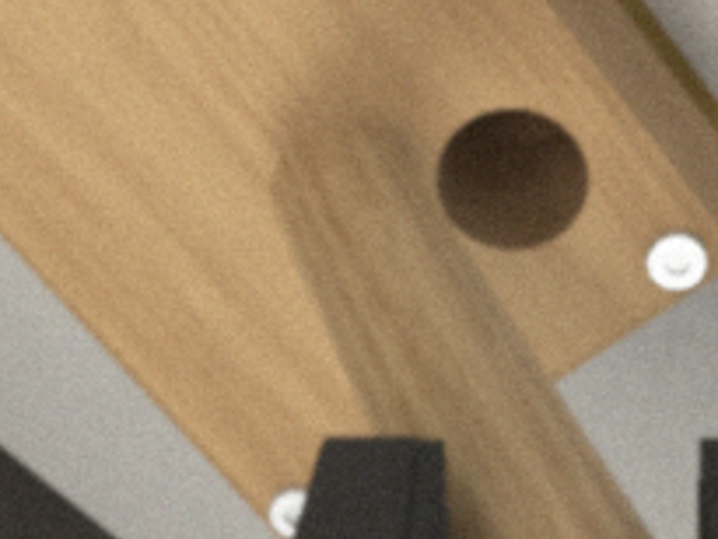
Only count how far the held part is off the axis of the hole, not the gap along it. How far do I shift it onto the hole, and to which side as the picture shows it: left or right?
18 mm to the right
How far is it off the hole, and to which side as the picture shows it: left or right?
18 mm to the left
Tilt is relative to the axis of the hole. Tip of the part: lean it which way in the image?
Right
